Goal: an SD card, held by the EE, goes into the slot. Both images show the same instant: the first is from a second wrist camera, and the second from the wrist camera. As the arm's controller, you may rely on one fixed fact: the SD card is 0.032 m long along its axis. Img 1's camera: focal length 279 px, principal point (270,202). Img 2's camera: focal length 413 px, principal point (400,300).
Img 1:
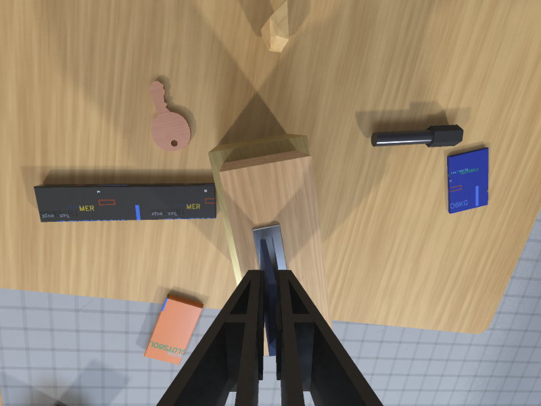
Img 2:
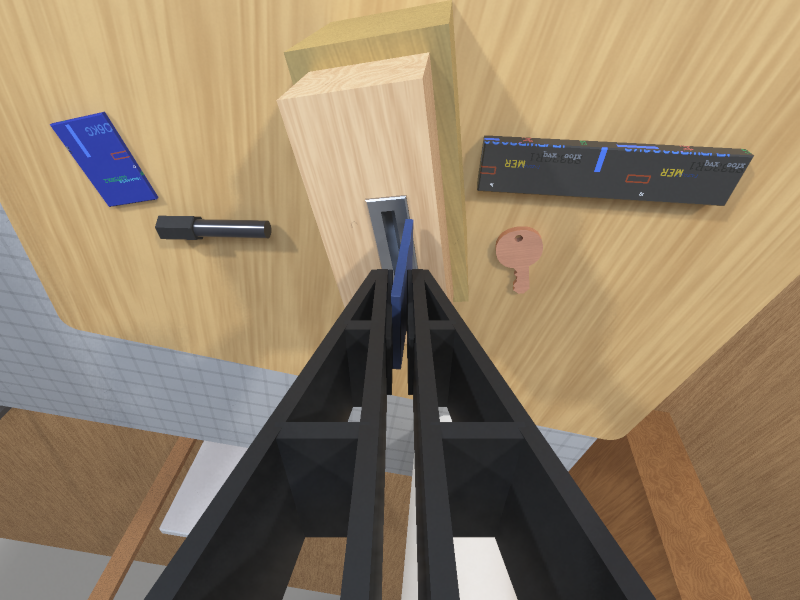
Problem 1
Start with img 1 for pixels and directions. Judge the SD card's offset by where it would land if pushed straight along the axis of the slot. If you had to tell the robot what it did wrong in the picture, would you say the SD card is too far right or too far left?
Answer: I'd say it's too far left.

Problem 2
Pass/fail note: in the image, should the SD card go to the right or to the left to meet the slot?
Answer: To the right

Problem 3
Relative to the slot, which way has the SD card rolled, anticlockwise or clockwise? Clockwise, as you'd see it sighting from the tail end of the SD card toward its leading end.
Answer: Clockwise

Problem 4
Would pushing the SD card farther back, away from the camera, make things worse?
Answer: No

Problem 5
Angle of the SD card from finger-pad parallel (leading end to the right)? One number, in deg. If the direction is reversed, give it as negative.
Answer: -6
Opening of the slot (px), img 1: (272,265)
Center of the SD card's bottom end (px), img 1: (263,267)
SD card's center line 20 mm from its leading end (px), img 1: (268,297)
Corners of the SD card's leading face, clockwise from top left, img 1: (259,239), (265,238), (265,294), (260,294)
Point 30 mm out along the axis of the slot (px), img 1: (285,312)
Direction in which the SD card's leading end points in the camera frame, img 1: [-0.11, -0.26, 0.96]
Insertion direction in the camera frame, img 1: [-0.11, -0.26, 0.96]
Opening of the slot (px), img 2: (395,250)
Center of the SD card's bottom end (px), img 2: (409,255)
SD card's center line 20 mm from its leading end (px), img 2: (401,301)
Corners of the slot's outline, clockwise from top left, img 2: (380,211), (394,210), (408,284), (396,285)
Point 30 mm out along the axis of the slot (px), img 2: (380,322)
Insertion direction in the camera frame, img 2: [0.11, -0.65, 0.75]
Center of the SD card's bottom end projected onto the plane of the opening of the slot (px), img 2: (409,252)
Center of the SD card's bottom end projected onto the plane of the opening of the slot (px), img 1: (262,265)
